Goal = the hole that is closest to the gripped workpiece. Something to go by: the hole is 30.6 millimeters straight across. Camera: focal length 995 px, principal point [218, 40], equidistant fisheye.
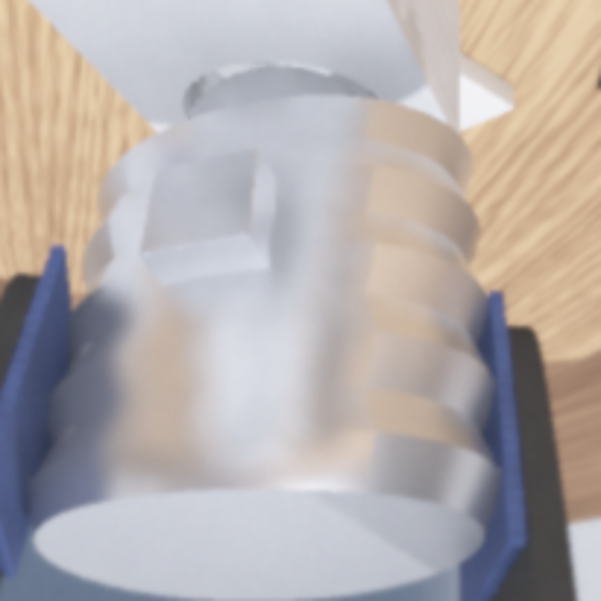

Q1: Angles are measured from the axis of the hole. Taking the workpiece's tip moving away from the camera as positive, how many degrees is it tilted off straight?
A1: 18°
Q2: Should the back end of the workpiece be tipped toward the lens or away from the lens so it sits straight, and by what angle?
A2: Away from the lens, 18°
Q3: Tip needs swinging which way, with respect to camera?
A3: Toward the camera.
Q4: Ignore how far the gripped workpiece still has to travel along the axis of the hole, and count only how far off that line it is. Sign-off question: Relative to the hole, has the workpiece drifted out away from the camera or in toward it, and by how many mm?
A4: In toward the camera, 2.2 mm
